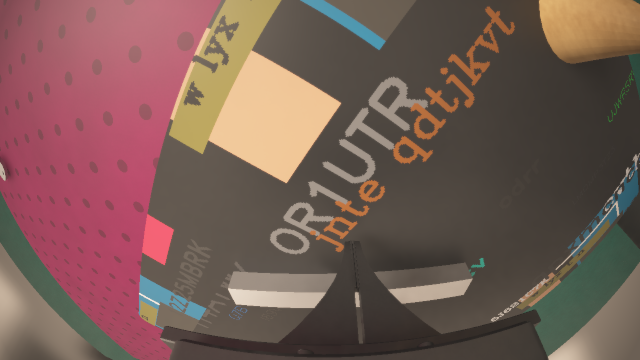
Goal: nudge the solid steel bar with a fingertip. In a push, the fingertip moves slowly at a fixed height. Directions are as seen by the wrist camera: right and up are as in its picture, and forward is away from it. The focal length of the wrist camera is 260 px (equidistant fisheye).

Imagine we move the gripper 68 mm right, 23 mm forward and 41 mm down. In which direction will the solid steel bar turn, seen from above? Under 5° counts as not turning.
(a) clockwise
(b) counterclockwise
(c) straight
a
